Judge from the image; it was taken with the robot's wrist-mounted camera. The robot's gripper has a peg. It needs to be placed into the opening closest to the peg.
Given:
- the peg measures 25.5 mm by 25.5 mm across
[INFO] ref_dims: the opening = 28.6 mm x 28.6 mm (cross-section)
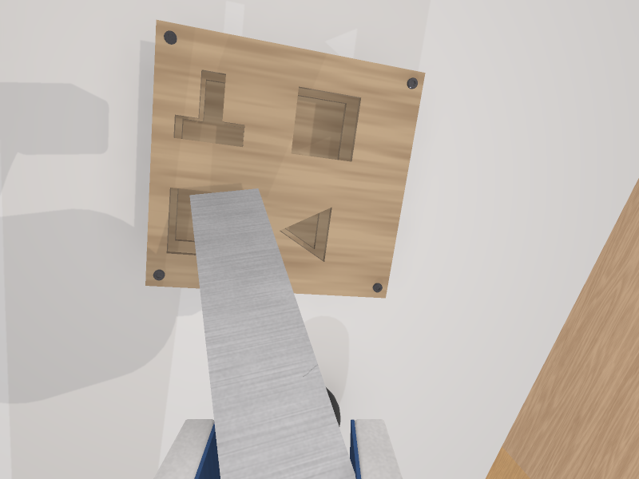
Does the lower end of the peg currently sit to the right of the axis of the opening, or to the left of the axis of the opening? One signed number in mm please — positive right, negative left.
+10.6
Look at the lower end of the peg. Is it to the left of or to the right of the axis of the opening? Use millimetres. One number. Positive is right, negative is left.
+10.6
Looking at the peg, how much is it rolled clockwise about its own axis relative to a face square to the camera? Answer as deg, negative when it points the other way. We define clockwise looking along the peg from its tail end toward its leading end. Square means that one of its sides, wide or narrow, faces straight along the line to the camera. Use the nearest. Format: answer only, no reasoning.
+5
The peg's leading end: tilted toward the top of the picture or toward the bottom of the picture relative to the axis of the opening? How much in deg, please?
up, 27 degrees
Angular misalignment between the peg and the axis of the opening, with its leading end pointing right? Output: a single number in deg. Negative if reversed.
-7
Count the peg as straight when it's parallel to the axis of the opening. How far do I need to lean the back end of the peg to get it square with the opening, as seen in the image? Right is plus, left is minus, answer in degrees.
-7°
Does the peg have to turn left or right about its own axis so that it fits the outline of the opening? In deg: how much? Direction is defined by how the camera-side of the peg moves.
right, 10 degrees
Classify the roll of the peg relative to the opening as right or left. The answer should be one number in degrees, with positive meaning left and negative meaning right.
+10
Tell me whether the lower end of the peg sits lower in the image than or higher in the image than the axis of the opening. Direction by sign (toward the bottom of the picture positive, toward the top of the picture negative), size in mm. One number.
-5.4
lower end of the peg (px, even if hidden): (226, 216)
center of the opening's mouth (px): (203, 224)
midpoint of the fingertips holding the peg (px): (285, 452)
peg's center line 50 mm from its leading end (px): (247, 313)
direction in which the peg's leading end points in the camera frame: [-0.30, -0.64, 0.71]
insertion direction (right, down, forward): [-0.20, -0.23, 0.95]
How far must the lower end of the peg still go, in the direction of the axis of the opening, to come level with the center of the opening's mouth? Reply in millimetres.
Unclear when looking along the axis: about 10 to 29 mm. A look from the side would settle it.
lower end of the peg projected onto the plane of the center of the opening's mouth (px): (227, 210)
